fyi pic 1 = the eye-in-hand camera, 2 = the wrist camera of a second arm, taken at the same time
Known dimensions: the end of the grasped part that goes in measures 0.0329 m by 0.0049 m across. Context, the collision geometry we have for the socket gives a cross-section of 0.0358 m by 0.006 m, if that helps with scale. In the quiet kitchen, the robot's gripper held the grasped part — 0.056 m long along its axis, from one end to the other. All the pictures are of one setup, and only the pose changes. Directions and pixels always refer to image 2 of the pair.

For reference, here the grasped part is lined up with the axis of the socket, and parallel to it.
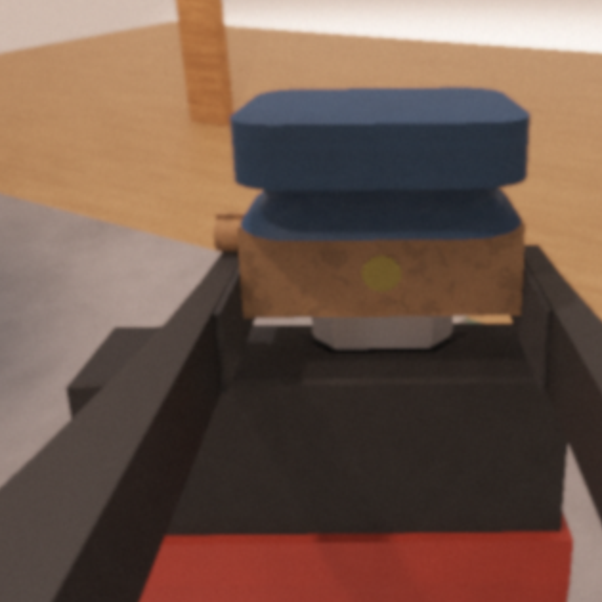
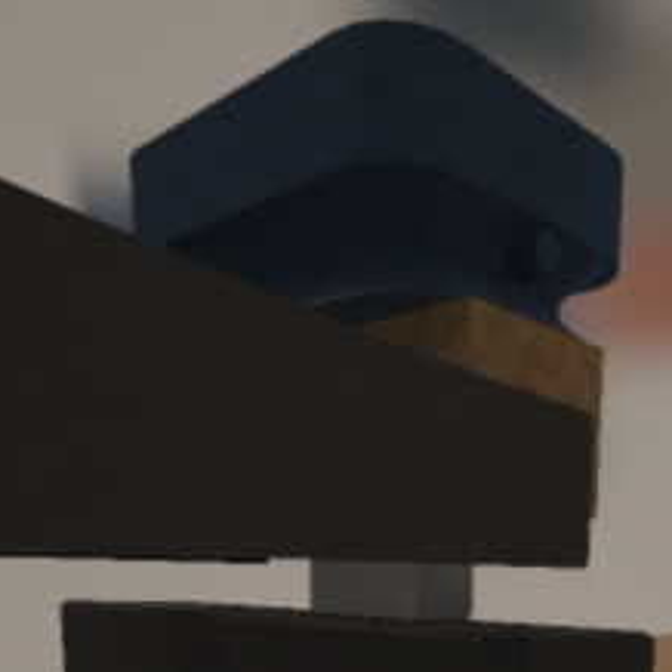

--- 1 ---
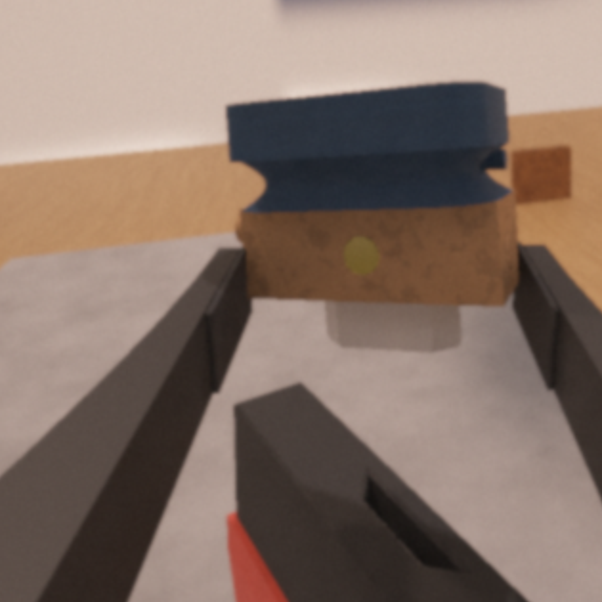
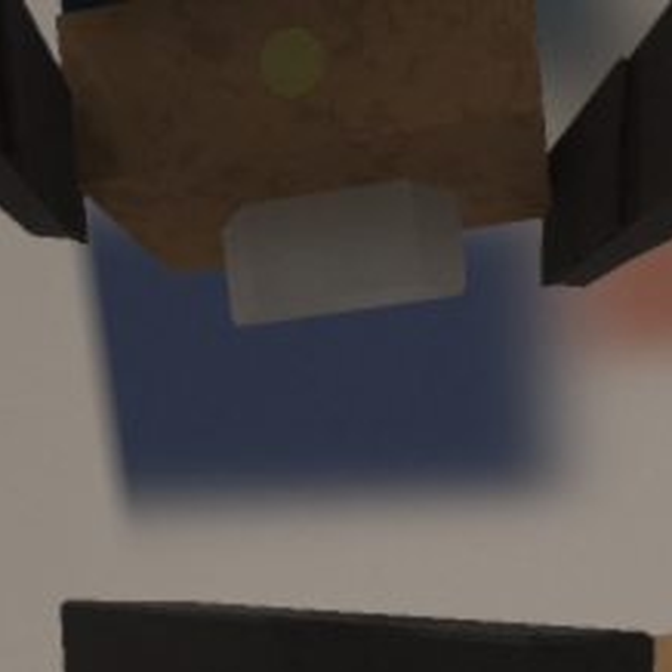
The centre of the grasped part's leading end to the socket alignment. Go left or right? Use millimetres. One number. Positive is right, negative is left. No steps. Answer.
4

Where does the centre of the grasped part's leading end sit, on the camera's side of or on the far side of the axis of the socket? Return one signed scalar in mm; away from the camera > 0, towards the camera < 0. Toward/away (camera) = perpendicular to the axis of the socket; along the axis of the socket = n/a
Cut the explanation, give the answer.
3

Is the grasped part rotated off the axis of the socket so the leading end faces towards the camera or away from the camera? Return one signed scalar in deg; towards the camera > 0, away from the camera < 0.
8

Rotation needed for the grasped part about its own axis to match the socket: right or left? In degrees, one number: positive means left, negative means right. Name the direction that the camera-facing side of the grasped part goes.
34

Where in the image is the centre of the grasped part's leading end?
(342, 303)

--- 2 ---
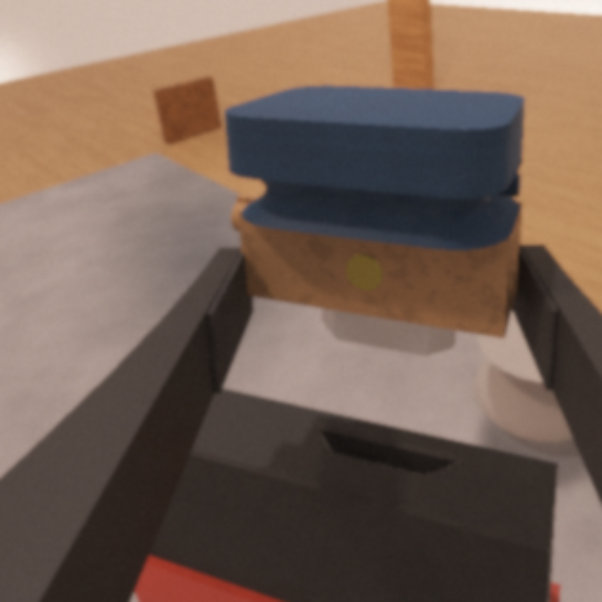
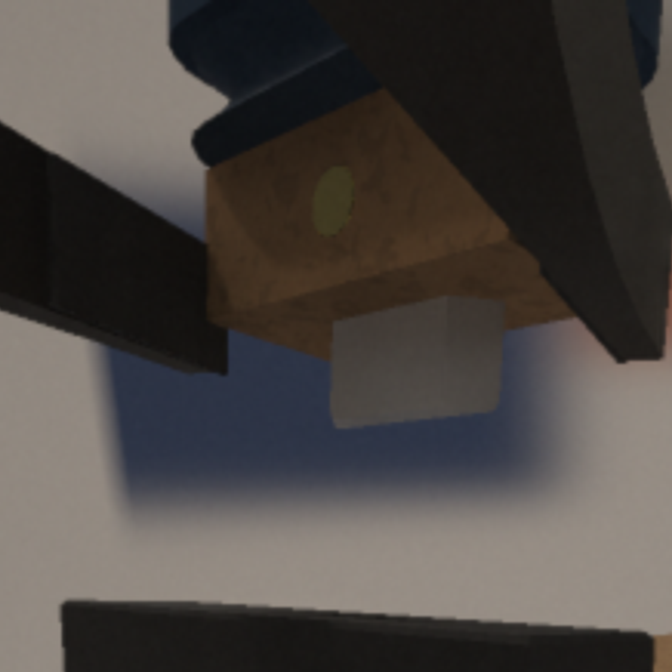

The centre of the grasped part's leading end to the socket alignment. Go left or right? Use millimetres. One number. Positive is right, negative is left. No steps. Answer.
-3

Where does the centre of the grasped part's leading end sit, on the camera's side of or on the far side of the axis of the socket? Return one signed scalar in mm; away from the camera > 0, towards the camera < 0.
3

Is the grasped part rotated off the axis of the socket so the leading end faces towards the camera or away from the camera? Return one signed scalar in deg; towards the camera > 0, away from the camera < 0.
1

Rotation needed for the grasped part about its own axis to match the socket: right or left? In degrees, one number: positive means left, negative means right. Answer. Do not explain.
1

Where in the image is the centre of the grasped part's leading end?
(396, 417)

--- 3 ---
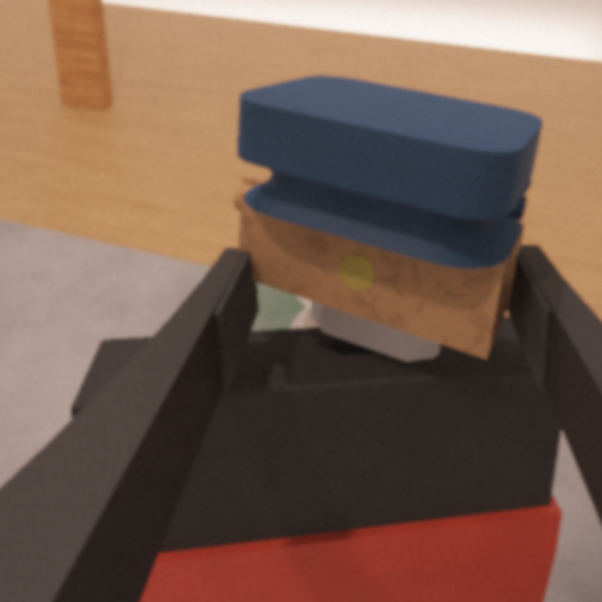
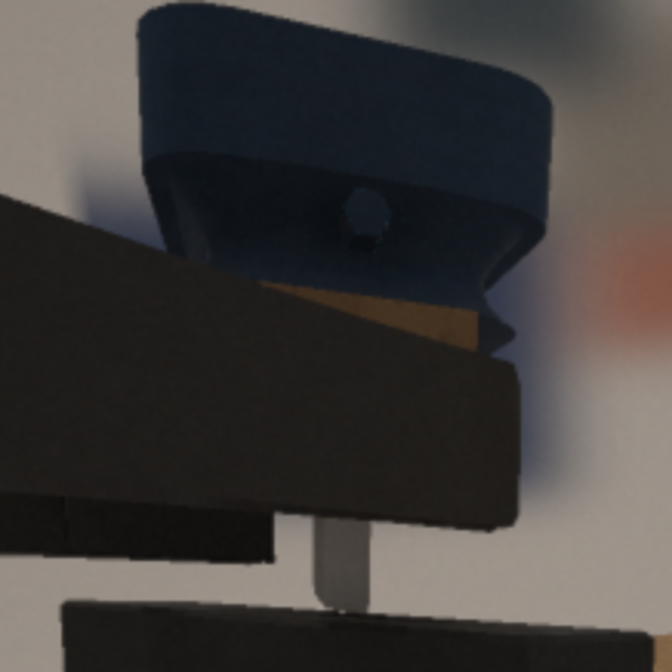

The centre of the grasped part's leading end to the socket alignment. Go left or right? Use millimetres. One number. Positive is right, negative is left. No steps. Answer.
5

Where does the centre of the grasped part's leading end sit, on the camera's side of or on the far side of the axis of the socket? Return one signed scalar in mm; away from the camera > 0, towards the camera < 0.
3

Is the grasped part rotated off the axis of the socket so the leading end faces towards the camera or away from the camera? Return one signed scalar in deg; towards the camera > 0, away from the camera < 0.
-4

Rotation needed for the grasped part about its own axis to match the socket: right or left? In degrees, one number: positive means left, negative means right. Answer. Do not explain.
-33

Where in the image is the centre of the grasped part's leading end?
(336, 601)
